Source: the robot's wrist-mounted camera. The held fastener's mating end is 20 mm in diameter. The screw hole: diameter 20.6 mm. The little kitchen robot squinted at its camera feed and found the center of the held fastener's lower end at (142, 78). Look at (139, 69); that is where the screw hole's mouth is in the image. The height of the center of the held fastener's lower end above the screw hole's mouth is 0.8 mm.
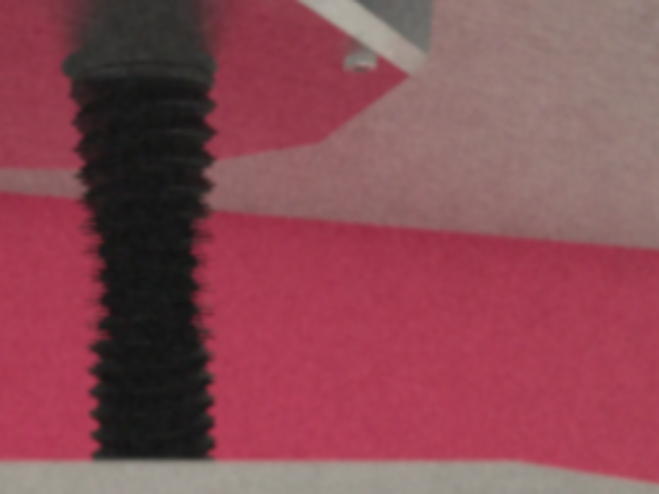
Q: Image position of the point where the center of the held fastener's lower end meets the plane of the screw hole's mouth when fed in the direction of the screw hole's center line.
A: (142, 71)

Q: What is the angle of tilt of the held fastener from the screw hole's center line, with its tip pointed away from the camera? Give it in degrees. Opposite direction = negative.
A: -4

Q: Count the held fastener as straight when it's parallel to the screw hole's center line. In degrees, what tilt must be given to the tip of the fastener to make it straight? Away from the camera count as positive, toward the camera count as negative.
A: +4°

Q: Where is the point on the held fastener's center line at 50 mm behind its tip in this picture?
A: (153, 454)

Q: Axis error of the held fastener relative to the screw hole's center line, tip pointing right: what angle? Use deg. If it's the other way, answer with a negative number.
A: -1

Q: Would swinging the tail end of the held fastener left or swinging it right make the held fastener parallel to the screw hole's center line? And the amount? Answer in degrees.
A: Left, 1°

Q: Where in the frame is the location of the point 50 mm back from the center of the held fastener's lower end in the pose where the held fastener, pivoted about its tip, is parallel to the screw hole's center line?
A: (146, 459)

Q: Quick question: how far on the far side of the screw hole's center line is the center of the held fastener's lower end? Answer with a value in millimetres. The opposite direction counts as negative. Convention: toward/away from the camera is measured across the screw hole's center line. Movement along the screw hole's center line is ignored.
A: 0.9

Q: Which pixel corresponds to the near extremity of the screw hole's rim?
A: (139, 40)

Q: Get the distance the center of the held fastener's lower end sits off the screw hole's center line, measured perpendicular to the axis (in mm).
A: 0.9 mm
